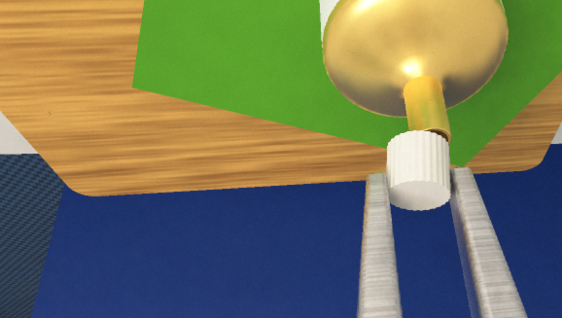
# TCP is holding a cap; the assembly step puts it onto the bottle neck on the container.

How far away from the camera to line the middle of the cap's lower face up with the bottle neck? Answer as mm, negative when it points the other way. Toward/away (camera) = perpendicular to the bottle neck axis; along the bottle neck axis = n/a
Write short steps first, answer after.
Leading end at [417, 148], bottle neck at [431, 141]
Gap along the axis ≈ 3.3 mm
Pushed straight on, it lands at [416, 138]
Its miss has a component of 5.2 px closer to the camera
Scale that way ≈ 2.14 px/mm
Offset = 5.2 / 2.14 = 2.4 mm
So: +2.4

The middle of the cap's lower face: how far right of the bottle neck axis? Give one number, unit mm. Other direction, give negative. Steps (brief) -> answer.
Leading end at [417, 148], bottle neck at [431, 141]
Gap along the axis ≈ 3.3 mm
Pushed straight on, it lands at [416, 138]
Its miss has a component of 14.5 px left
Scale that way ≈ 3.5 px/mm
Offset = 14.5 / 3.5 = 4.1 mm
So: -4.1

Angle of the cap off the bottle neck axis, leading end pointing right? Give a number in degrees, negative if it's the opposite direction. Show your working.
Leading end at [417, 148]
10 mm back along its center line: [418, 179]
If it were straight, that would be at [422, 177]
The difference has a component of 4.7 px left
At about 3.68 px/mm, that's 4.7 / 3.68 = 1.3 mm
Its back end leans asin(1.3 / 10) = 7° that way, so its leading end points right
So: +7

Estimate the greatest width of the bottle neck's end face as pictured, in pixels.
41 px

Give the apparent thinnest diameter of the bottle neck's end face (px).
25 px

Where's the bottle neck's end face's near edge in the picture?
[429, 128]

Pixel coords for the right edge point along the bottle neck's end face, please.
[451, 137]

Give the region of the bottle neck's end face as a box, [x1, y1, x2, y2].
[411, 128, 451, 153]

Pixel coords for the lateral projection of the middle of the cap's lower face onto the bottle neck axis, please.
[433, 150]
